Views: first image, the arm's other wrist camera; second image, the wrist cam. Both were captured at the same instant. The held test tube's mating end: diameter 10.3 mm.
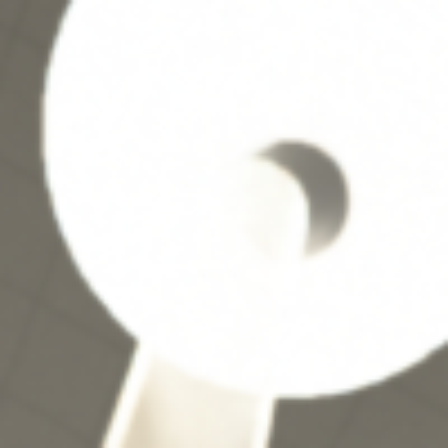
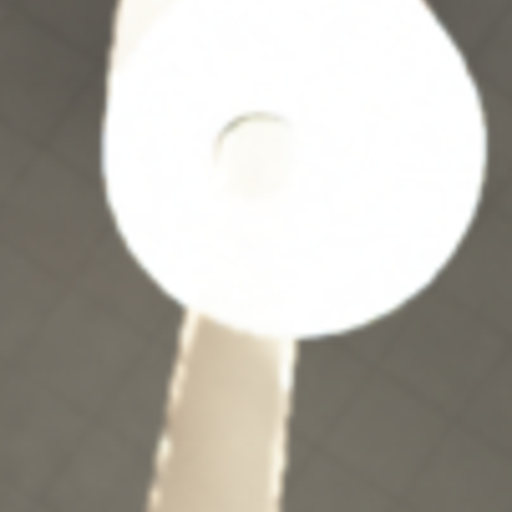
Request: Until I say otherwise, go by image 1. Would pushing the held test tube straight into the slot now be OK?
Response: No. Swing the held test tube's back end 12° left and 6° up in the image, pivoting on its leading end. Shift the held test tube 2 mm right. Then guide it straight in.
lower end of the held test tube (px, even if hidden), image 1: [248, 213]
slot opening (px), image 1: [288, 205]
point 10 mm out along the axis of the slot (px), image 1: [256, 236]
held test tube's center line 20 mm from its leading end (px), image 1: [222, 312]
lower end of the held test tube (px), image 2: [265, 153]
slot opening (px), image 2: [256, 157]
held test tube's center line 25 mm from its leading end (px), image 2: [247, 279]
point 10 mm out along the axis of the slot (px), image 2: [261, 188]
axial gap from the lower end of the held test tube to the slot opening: 5 mm
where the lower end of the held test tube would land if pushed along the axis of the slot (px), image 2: [263, 139]
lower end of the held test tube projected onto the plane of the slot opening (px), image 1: [263, 198]

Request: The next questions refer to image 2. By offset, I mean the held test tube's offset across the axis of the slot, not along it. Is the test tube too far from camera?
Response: No

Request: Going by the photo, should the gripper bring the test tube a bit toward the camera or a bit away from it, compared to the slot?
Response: A bit away from the camera, 2 mm.

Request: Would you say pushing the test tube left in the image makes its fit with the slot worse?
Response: No

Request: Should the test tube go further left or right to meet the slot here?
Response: left
